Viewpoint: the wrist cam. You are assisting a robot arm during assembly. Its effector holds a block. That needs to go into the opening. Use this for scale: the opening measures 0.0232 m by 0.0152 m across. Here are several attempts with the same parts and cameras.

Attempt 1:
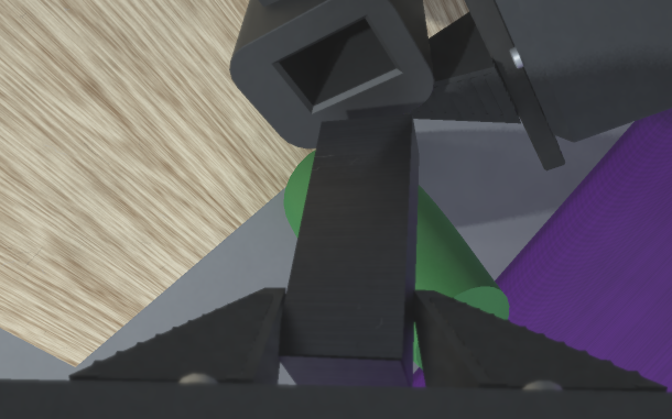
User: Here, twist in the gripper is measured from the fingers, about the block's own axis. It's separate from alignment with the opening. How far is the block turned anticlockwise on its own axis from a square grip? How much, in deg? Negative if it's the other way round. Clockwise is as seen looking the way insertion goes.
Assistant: 14
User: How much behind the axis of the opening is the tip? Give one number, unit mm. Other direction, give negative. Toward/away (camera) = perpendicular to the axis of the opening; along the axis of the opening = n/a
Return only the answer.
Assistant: 14.0
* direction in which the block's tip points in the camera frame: [0.14, -0.74, 0.66]
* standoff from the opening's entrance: 8.3 mm

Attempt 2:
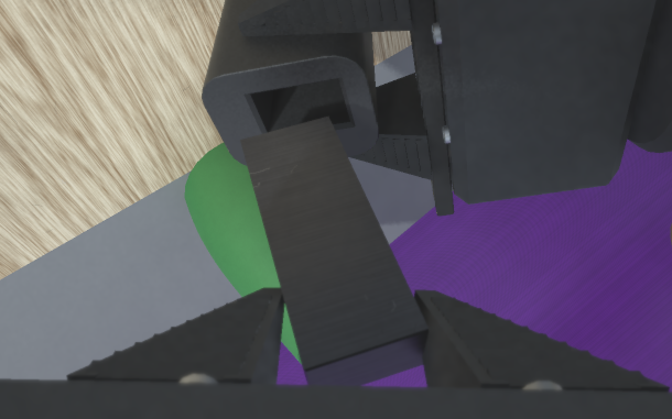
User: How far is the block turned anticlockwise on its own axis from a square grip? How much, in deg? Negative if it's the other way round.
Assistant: 6
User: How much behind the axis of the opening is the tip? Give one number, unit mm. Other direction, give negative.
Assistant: -1.0
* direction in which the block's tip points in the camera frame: [-0.28, -0.68, 0.68]
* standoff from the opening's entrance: 14.1 mm

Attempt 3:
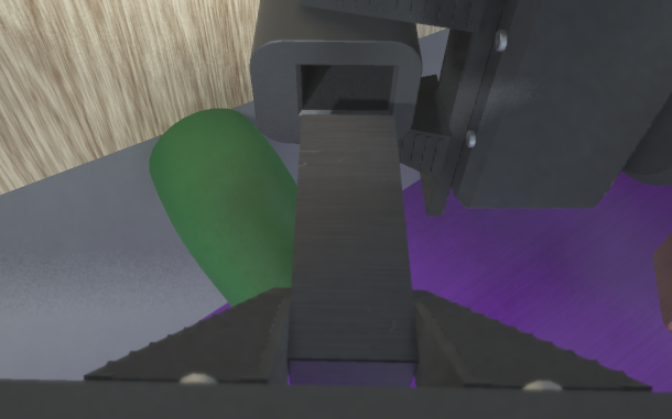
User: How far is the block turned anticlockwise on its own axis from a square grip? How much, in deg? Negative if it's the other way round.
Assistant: 0
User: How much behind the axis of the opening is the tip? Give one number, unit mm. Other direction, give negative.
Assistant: 0.0
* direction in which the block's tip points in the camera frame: [0.02, -0.76, 0.65]
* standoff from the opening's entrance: 15.1 mm

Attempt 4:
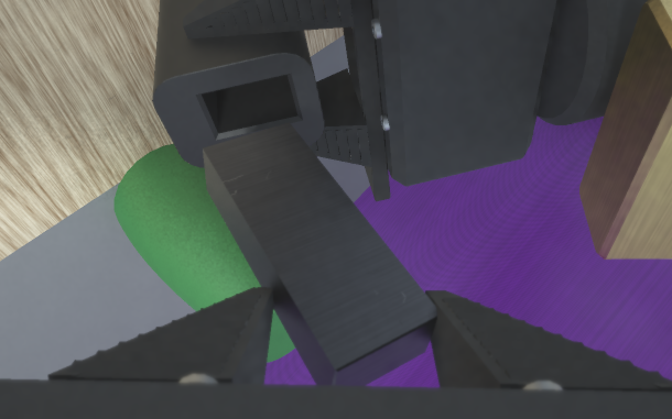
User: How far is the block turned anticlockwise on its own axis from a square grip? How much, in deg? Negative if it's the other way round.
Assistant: -5
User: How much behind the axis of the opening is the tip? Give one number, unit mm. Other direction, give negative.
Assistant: -5.7
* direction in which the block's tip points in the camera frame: [-0.50, -0.63, 0.60]
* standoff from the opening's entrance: 22.7 mm

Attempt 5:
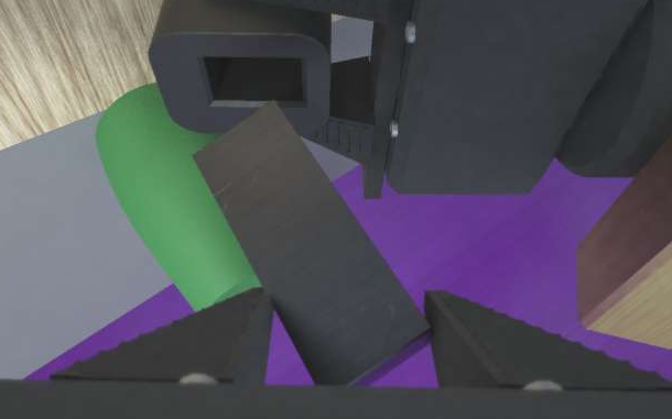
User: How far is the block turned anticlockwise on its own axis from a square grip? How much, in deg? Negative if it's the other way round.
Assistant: 18
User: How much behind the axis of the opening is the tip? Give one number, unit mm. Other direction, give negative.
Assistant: -0.1
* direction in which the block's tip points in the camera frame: [-0.50, -0.72, 0.48]
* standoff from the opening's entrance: 17.8 mm

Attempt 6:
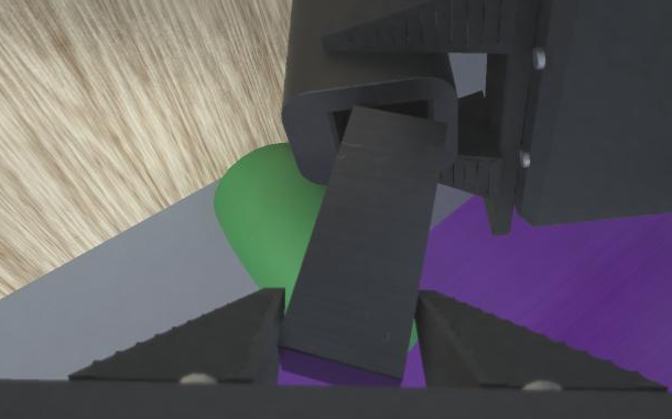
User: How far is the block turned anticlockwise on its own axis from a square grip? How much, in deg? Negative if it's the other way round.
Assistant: 0
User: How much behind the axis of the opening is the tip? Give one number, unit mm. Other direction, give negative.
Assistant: -5.7
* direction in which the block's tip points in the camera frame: [0.27, -0.76, 0.59]
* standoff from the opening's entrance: 6.6 mm

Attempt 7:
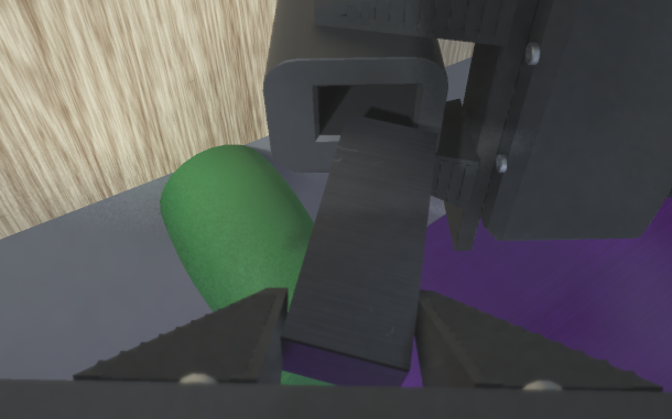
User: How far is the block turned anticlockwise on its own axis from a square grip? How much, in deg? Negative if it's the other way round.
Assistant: -5
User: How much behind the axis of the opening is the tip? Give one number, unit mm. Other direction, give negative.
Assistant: 5.7
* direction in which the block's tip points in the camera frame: [0.23, -0.71, 0.67]
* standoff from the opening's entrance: 4.5 mm

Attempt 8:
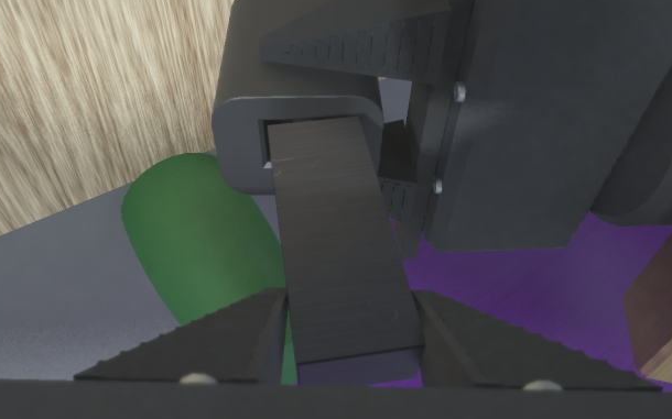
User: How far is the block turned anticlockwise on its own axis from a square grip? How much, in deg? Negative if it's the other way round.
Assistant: 0
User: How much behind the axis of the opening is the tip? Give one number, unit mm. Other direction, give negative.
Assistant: -6.6
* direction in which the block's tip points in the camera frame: [-0.15, -0.72, 0.68]
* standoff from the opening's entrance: 5.4 mm
